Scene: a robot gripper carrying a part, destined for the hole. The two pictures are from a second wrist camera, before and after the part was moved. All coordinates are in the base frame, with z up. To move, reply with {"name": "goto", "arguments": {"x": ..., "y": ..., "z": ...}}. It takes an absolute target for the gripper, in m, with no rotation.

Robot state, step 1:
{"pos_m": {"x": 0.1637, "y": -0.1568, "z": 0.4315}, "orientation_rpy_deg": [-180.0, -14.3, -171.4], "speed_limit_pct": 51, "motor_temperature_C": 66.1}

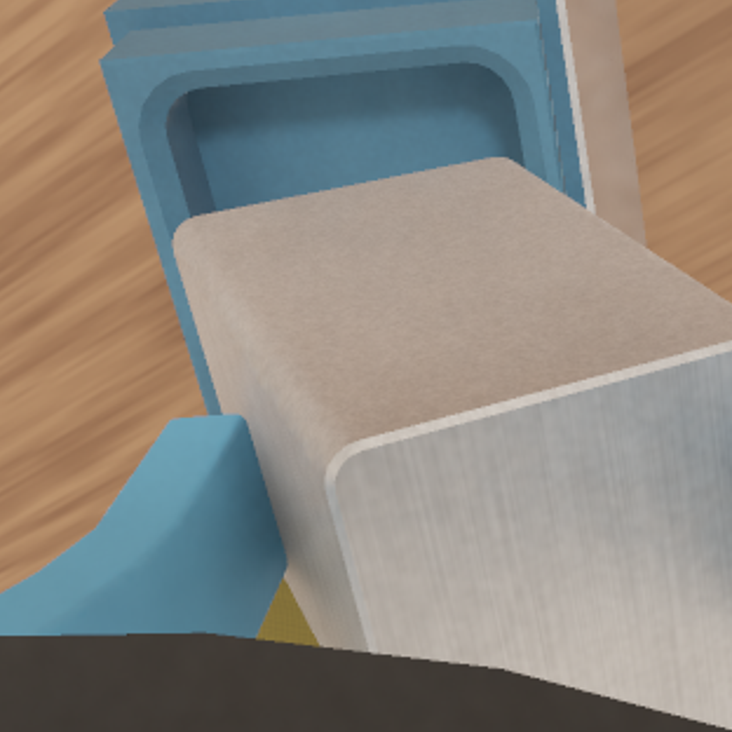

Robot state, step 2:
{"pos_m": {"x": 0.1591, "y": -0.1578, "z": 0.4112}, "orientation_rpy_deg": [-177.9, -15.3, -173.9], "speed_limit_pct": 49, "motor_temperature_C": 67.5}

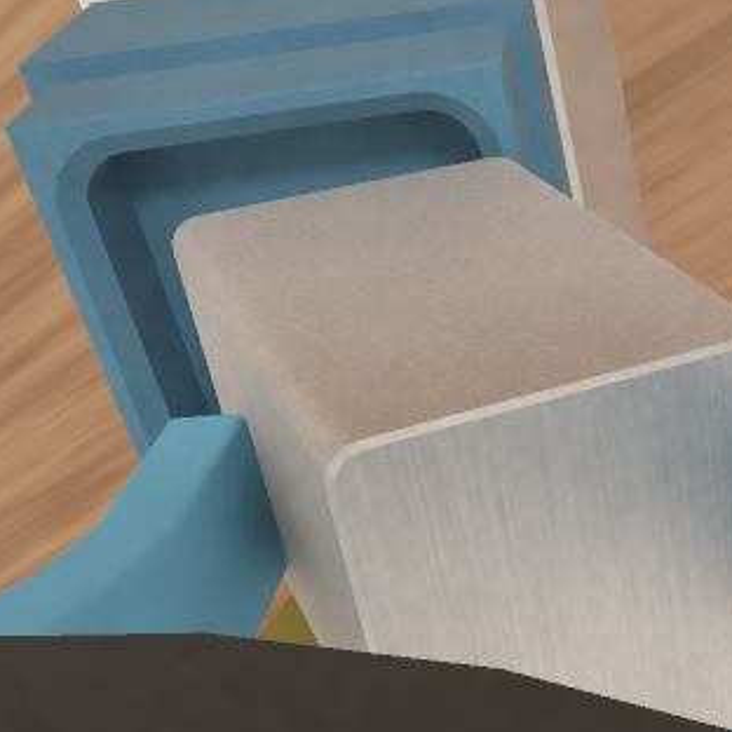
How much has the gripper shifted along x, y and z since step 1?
{"x": -0.0046, "y": -0.0010, "z": -0.0203}
